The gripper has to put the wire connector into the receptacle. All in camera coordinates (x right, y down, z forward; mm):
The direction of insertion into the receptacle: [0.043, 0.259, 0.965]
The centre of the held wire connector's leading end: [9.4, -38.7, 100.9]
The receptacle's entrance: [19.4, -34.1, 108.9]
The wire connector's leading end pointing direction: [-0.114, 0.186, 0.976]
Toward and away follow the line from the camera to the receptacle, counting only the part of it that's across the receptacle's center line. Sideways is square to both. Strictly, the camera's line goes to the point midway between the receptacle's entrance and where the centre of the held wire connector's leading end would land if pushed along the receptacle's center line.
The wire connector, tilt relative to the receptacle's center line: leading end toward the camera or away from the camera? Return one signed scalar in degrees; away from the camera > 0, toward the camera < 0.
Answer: 3

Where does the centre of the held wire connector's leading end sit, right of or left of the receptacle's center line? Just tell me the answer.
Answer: left

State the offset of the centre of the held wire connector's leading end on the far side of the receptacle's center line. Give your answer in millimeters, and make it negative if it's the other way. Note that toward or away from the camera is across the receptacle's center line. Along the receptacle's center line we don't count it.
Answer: 1

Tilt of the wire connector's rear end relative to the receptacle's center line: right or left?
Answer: right
